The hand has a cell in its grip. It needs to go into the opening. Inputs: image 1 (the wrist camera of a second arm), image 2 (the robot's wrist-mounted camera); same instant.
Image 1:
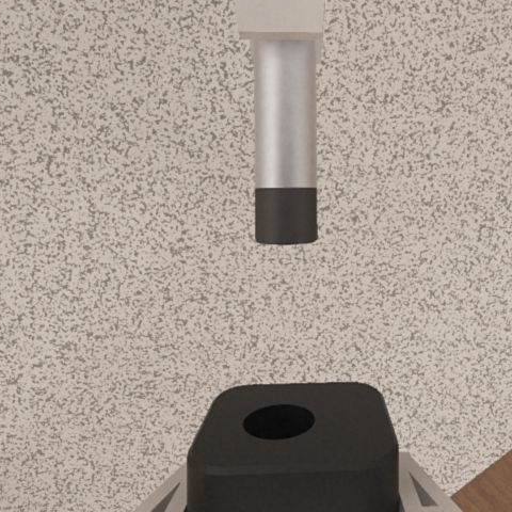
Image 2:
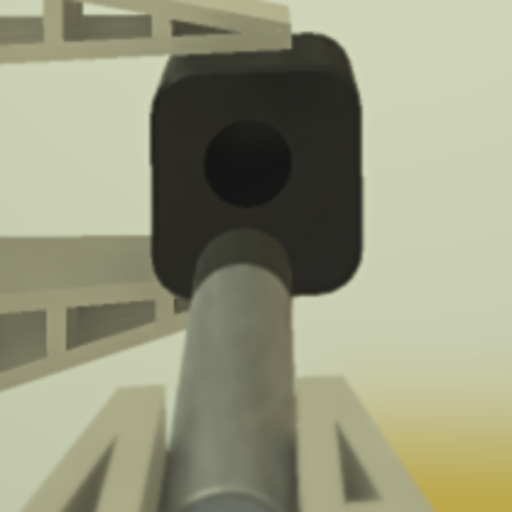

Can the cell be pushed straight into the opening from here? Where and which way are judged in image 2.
Not yet. Shift the cell 1.4 mm closer to the camera. Then slide it straight in.
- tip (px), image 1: (286, 242)
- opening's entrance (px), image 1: (279, 420)
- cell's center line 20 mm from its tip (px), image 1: (285, 124)
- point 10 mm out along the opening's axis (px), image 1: (278, 361)
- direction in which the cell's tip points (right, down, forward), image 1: [0.01, 1.00, 0.01]
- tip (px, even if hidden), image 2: (243, 274)
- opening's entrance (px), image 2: (247, 163)
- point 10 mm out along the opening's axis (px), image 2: (246, 191)
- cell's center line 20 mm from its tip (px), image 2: (237, 374)
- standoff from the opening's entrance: 30.2 mm
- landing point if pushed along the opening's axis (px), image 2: (249, 174)
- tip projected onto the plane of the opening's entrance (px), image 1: (288, 419)
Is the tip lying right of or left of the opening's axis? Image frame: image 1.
right
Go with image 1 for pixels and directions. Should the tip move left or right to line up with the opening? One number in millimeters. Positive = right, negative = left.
-1.5
